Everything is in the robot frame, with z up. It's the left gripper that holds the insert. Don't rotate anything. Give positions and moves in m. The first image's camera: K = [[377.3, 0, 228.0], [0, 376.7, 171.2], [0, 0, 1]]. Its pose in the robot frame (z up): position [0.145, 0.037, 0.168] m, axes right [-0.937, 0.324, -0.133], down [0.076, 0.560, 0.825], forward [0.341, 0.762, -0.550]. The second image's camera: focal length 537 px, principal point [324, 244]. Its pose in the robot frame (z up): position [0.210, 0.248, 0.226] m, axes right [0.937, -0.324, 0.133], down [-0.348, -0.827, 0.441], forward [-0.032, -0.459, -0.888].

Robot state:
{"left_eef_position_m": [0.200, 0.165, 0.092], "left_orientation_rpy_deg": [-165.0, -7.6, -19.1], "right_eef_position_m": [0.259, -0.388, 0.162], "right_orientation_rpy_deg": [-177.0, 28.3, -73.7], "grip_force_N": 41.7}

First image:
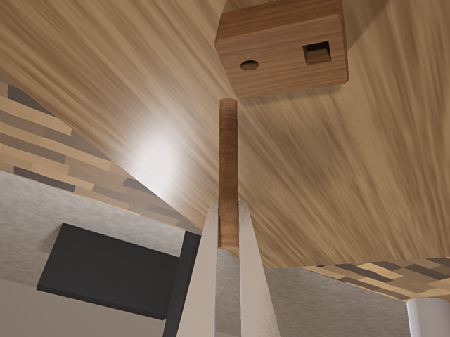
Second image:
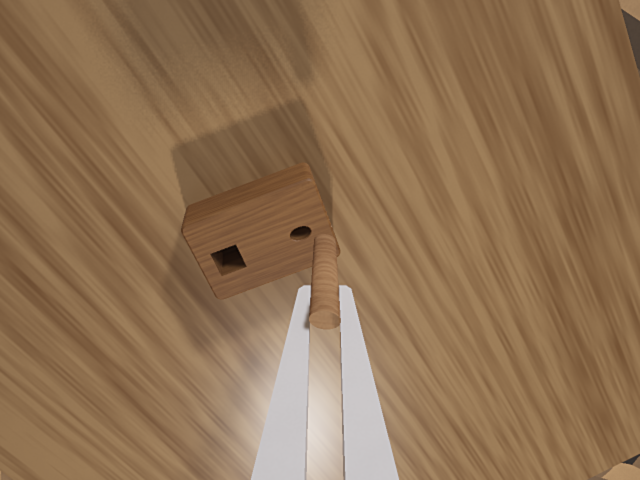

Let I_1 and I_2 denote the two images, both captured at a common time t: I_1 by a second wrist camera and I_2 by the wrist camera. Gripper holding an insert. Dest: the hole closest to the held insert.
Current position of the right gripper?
[0.259, -0.388, 0.162]

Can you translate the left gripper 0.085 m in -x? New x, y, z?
[0.115, 0.165, 0.092]

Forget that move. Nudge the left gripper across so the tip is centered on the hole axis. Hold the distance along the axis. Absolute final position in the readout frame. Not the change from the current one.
[0.191, 0.162, 0.092]
